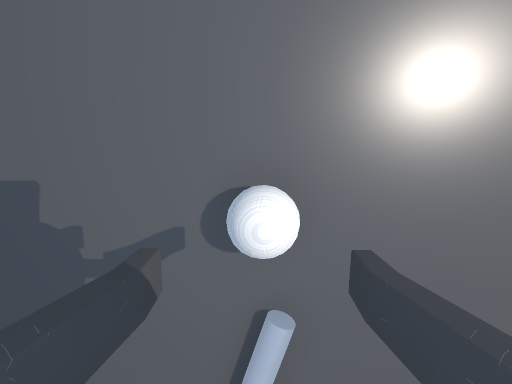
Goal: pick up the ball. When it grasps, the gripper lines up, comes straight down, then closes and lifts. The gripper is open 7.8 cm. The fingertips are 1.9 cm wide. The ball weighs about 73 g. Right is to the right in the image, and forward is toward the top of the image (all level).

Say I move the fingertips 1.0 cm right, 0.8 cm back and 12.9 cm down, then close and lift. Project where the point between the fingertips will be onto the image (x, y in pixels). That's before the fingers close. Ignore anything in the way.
[268, 211]

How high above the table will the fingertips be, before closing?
3.3 cm

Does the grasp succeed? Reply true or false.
true

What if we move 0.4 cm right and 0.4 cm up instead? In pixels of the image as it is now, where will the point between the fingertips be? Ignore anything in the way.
[266, 275]

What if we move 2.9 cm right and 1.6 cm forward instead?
[328, 233]
